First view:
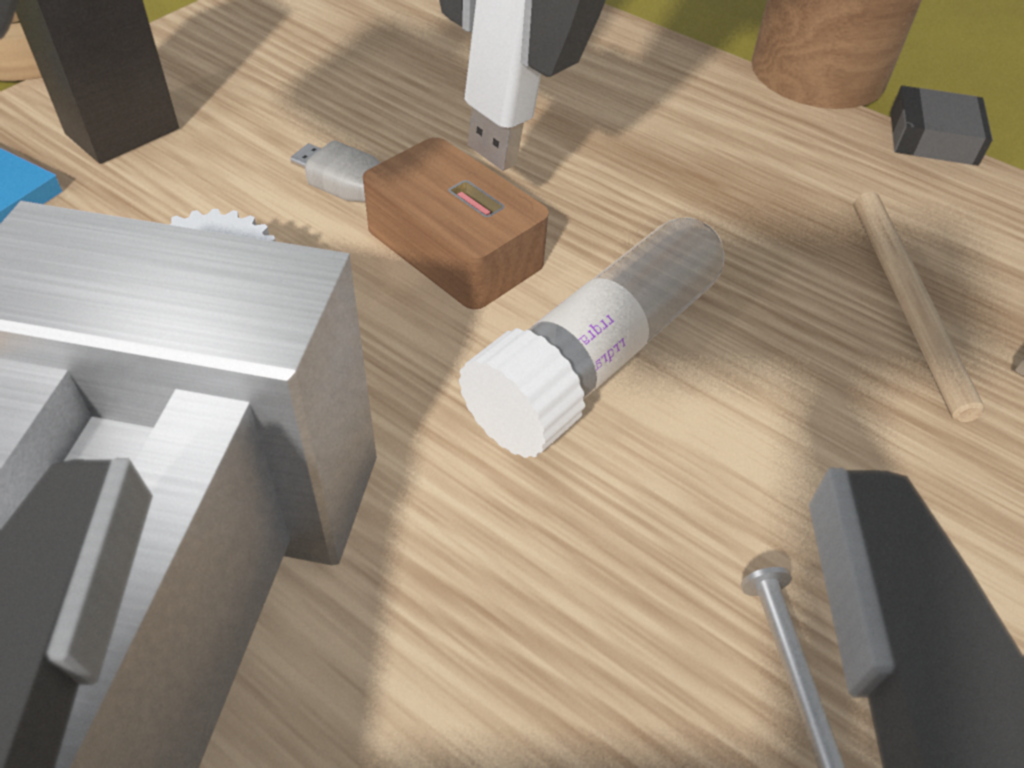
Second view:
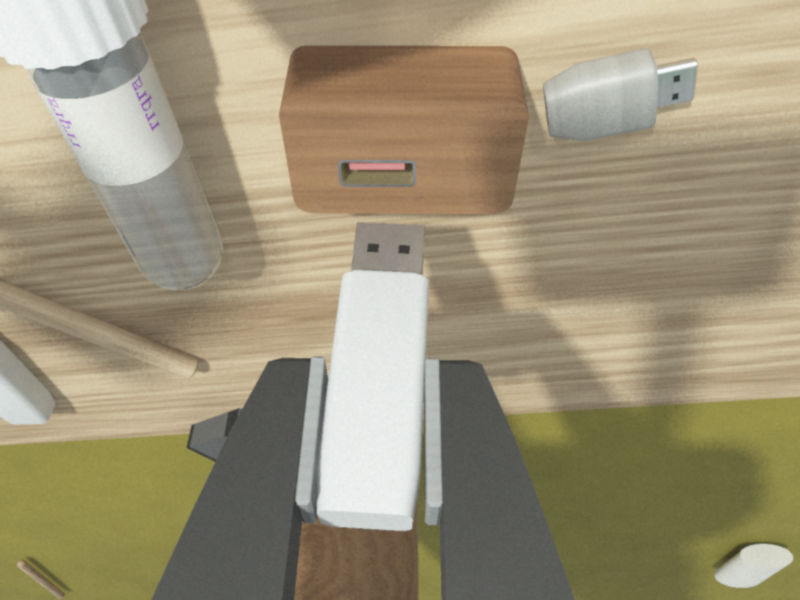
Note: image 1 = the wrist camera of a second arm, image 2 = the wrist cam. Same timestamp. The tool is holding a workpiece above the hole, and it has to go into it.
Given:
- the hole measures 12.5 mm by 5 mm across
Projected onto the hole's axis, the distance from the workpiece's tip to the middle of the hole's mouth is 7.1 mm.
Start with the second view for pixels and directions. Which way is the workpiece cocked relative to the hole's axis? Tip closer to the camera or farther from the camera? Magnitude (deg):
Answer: 5° closer
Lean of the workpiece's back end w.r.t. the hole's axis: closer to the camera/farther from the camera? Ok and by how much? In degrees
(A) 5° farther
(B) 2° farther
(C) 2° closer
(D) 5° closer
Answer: A
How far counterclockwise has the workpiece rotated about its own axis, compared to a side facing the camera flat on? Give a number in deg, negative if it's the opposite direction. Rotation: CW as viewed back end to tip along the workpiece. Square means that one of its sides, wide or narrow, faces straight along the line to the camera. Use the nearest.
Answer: +4
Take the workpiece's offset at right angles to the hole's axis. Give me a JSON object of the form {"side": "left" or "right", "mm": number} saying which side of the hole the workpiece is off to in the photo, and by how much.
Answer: {"side": "right", "mm": 3}
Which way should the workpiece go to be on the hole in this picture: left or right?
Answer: left
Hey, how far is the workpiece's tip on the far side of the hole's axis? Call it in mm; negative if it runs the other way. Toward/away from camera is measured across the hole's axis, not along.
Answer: +7
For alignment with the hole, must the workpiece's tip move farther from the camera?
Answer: No
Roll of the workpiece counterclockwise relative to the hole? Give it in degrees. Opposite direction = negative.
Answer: 0
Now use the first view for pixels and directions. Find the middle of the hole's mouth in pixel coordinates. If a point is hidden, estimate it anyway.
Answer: [476, 198]
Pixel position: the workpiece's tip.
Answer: [491, 155]
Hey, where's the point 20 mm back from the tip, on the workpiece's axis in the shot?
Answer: [503, 75]
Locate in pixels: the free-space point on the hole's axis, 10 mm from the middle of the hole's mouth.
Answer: [476, 162]
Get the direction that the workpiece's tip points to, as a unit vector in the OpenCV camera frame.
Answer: [-0.15, 0.65, 0.74]
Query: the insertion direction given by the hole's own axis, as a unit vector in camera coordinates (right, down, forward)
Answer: [-0.04, 0.64, 0.77]
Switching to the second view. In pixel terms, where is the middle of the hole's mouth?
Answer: [377, 173]
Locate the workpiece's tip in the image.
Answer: [391, 230]
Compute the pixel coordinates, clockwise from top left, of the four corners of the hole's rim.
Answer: [340, 162], [412, 162], [412, 184], [342, 184]
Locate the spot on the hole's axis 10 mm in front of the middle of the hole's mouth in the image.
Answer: [375, 214]
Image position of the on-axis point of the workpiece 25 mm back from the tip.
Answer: [380, 355]
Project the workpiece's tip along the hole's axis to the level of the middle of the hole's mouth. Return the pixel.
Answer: [391, 202]
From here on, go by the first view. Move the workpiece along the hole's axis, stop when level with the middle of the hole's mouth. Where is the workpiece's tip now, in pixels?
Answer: [490, 180]
